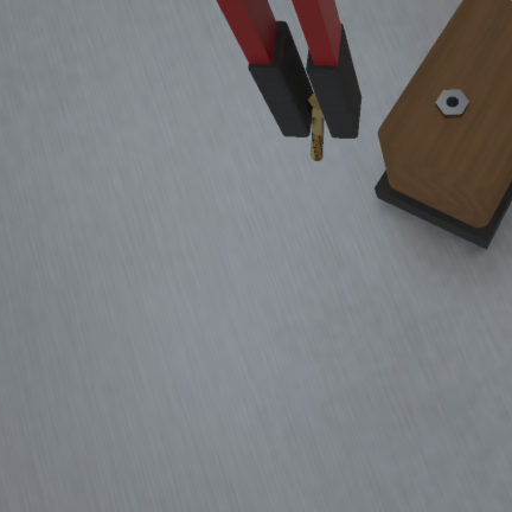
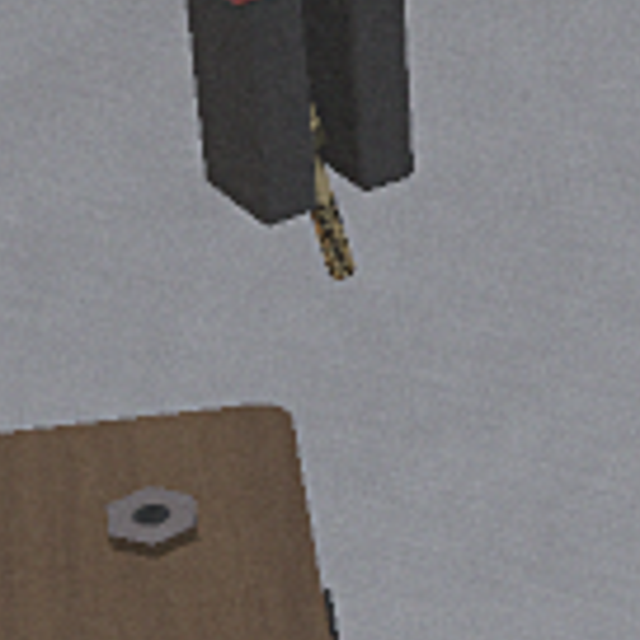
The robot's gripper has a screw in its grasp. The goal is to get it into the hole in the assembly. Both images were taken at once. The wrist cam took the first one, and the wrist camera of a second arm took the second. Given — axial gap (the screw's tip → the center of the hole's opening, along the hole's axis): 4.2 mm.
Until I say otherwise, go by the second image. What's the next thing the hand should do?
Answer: Swing the screw's back end 9.9° right and 11.6° away from the camera, pivoting on its tip. Move the screw 21.3 mm left and 35.0 mm towards the camera. Then guide it straight in.
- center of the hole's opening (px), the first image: (452, 101)
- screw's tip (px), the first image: (316, 157)
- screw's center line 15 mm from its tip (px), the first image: (318, 119)
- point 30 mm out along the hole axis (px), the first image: (451, 19)
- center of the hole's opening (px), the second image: (151, 514)
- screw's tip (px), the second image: (342, 270)
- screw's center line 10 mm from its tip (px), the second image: (320, 201)
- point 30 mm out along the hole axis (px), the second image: (113, 238)
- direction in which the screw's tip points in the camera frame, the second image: [0.18, 0.65, 0.73]
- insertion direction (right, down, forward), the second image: [0.04, 0.81, 0.58]
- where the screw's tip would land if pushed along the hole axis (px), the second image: (344, 304)
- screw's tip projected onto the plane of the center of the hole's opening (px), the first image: (320, 165)
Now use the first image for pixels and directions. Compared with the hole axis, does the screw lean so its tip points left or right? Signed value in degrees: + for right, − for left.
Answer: -15.1
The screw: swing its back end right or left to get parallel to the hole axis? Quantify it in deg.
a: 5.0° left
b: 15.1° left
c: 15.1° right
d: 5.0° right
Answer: b
